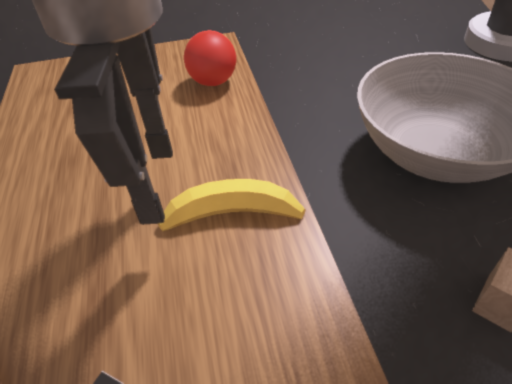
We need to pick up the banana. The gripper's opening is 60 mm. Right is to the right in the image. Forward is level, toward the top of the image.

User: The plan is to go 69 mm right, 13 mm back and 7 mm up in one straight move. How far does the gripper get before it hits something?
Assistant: All the way
